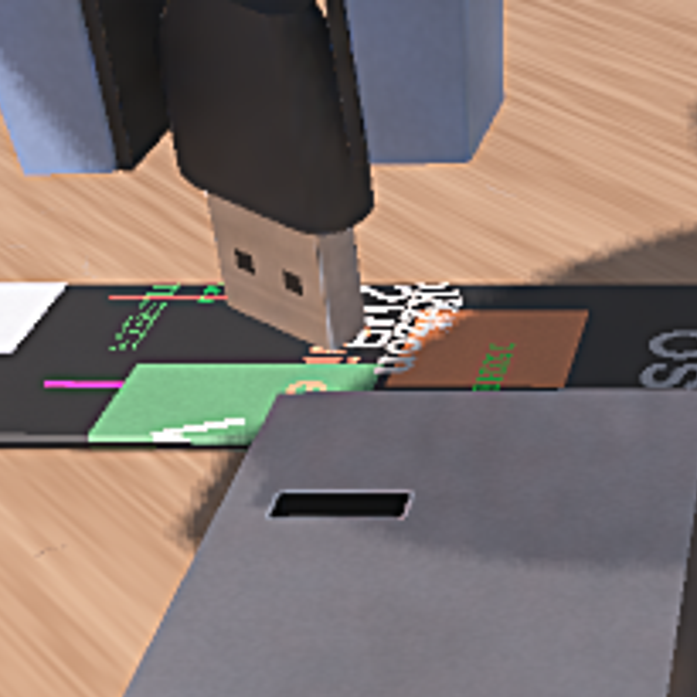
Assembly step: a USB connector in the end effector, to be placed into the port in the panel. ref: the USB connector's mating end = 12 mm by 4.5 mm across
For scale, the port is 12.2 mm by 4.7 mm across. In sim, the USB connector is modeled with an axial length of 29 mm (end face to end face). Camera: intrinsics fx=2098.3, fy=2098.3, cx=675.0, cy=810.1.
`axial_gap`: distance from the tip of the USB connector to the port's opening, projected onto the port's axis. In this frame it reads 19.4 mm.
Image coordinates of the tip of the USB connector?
(296, 318)
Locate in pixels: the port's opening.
(340, 505)
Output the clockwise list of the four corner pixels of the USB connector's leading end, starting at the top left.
(225, 306), (262, 281), (368, 329), (333, 355)
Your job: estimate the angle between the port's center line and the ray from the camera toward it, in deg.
62°
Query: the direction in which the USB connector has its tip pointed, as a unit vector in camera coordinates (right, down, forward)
[0.00, 0.67, 0.74]
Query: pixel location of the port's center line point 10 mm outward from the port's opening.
(323, 405)
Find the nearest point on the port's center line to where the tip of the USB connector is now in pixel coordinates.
(307, 303)
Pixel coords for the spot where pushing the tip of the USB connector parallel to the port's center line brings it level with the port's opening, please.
(331, 521)
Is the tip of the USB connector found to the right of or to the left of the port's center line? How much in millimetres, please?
Left, 1.0 mm
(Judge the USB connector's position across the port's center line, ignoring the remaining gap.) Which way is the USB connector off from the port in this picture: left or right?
left
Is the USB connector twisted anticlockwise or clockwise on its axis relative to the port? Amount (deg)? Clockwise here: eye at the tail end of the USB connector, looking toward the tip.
Clockwise, 31°
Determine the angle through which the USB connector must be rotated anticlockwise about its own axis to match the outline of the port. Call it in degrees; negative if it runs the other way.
31
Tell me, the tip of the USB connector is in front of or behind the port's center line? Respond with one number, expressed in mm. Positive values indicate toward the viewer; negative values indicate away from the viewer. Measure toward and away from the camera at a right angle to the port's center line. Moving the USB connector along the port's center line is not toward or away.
2.7
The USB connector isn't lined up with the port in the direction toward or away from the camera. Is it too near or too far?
Too near
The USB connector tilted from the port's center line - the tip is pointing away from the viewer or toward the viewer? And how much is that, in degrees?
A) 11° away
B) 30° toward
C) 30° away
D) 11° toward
A
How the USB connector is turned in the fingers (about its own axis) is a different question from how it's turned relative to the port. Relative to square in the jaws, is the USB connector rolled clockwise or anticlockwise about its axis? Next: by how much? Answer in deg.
Clockwise, 29°
